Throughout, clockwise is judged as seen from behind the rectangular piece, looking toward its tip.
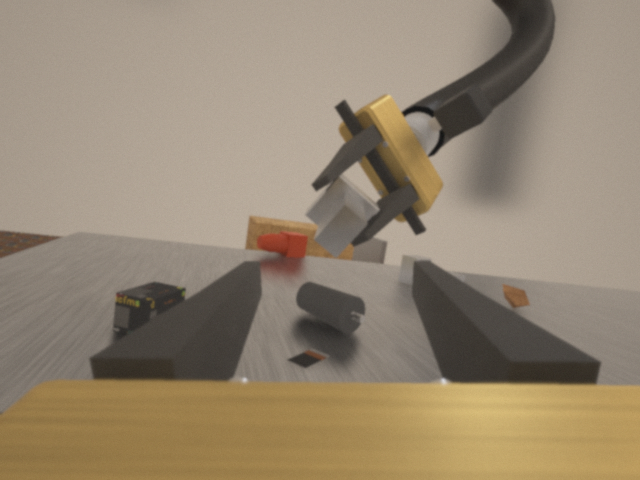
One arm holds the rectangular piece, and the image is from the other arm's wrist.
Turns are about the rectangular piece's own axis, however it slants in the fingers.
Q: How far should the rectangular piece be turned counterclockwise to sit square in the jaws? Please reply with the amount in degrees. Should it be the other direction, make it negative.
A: 15.4
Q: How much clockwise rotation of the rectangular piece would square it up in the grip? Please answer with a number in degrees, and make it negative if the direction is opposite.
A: -15.4
